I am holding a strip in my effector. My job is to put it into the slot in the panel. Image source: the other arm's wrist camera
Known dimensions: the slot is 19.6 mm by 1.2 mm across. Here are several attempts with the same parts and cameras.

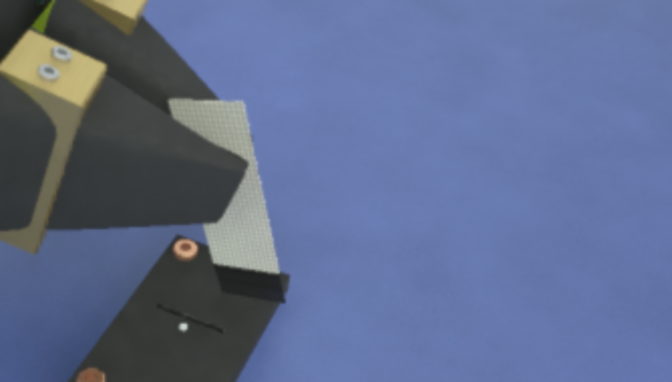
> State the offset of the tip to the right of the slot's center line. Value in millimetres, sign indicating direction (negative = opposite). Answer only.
16
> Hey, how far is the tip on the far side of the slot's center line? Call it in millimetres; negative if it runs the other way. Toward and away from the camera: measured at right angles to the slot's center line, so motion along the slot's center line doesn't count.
6
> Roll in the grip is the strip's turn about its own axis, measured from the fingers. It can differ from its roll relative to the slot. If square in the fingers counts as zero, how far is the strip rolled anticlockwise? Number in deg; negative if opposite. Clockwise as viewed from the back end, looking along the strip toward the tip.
-19
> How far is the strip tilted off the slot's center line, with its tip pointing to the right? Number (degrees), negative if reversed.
15
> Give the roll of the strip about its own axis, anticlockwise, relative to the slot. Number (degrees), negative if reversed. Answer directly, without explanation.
-2
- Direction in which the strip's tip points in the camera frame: [0.24, 0.73, 0.64]

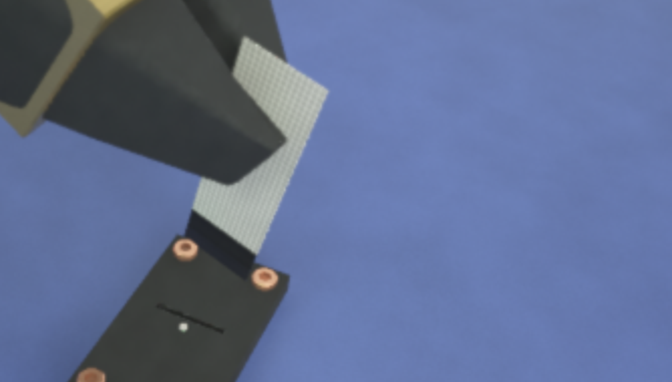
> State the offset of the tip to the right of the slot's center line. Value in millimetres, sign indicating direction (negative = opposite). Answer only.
6
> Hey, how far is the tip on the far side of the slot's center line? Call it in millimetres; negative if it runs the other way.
1
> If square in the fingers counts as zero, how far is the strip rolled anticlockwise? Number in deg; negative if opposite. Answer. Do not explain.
-4
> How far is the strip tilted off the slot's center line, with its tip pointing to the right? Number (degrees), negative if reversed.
-11
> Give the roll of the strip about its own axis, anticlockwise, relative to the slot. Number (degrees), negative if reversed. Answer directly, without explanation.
-10
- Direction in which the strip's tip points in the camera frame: [-0.20, 0.56, 0.81]
